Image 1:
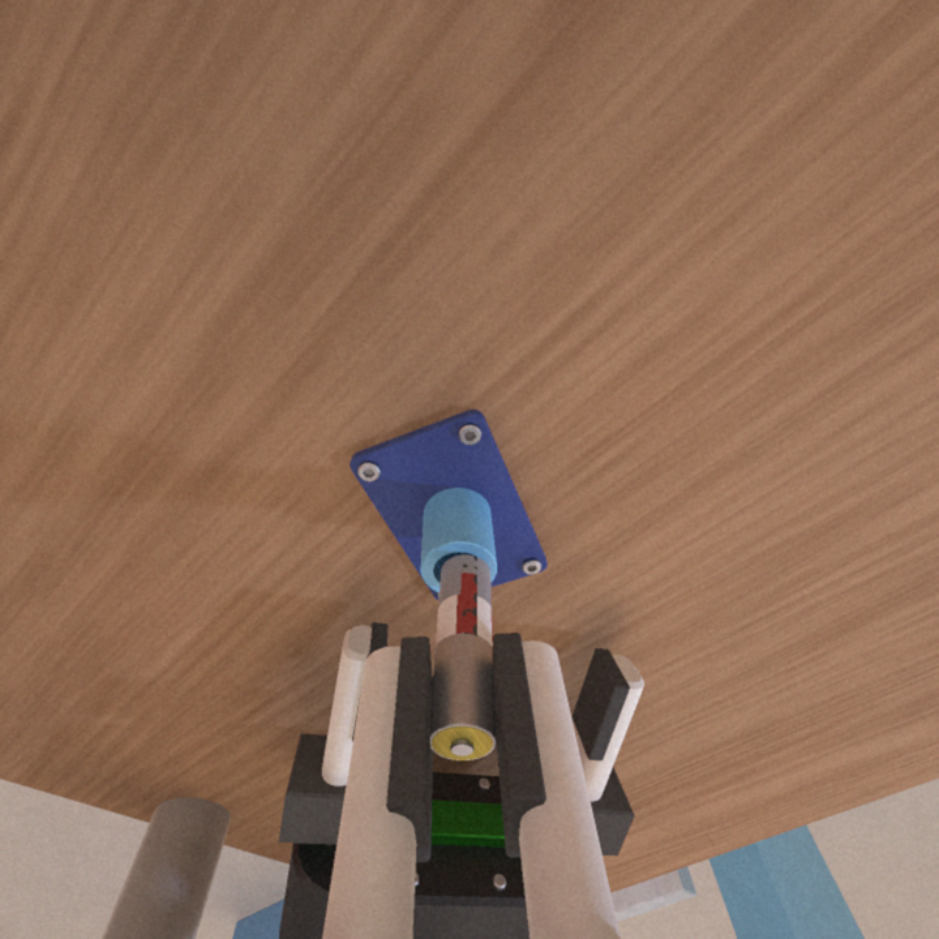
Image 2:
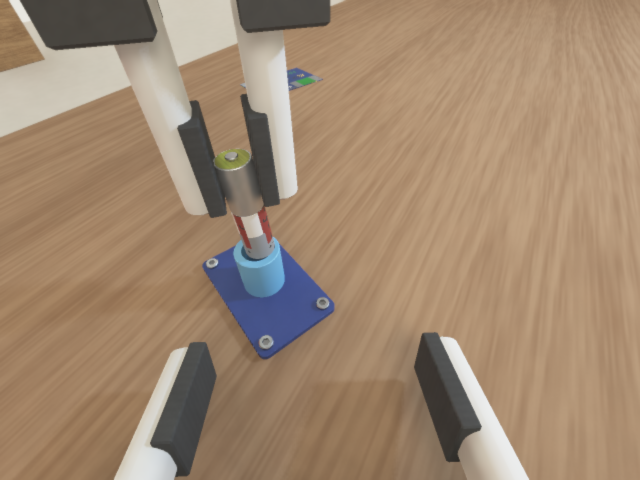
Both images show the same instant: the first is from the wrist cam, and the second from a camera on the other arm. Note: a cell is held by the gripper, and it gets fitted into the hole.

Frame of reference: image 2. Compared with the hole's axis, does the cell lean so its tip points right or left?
Right
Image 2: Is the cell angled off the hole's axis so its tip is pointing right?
Yes
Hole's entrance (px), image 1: (459, 570)
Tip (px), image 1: (465, 572)
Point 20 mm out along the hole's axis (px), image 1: (460, 627)
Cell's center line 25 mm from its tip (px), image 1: (464, 644)
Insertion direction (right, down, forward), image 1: [-0.04, -0.56, 0.83]
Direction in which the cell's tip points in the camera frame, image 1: [0.01, -0.55, 0.83]
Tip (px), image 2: (260, 247)
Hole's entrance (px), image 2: (256, 249)
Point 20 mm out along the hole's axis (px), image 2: (249, 219)
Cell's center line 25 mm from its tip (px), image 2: (248, 209)
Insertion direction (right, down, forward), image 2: [0.01, 0.68, 0.74]
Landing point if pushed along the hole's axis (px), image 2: (260, 248)
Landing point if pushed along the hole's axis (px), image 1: (465, 570)
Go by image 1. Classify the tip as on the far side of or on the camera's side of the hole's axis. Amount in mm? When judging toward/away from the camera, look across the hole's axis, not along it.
0.1 mm to the far side
